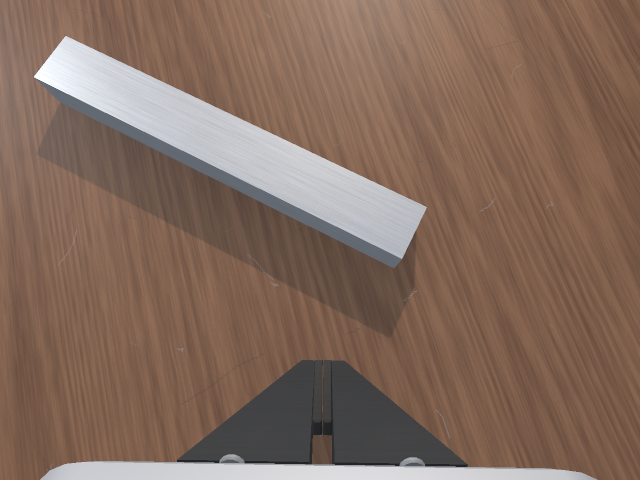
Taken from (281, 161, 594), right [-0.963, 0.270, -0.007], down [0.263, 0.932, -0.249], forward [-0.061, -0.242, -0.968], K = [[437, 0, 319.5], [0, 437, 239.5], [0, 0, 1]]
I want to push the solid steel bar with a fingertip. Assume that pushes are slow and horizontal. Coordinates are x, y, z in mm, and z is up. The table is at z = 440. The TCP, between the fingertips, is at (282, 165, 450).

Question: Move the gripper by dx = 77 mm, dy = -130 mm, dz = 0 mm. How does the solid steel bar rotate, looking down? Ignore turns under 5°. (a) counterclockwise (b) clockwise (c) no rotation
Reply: c
